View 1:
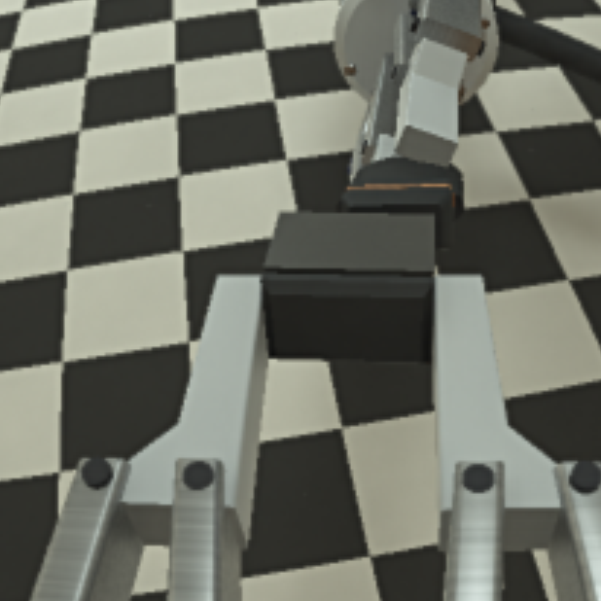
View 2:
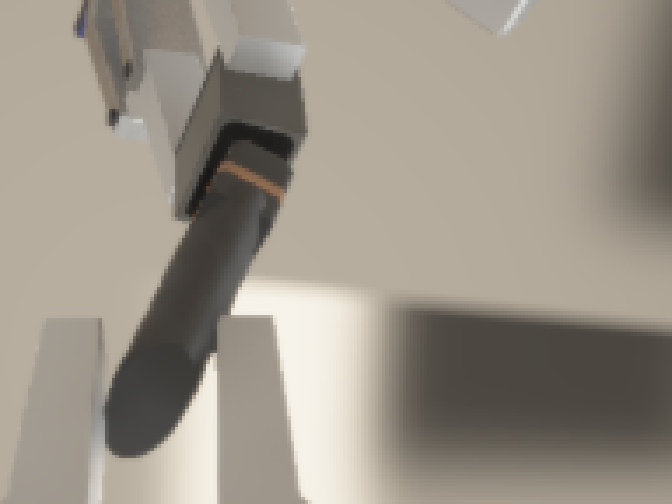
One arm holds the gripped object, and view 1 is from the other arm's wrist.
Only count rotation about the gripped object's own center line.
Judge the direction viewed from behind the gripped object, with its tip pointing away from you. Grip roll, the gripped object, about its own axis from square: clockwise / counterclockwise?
Clockwise
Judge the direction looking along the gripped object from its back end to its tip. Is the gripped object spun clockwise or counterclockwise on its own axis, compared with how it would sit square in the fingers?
Clockwise
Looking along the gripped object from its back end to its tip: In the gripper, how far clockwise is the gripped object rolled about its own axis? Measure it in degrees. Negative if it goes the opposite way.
+24
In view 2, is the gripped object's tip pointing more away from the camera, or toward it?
Away
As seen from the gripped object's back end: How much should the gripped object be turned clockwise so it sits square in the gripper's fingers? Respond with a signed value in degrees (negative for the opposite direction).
-24
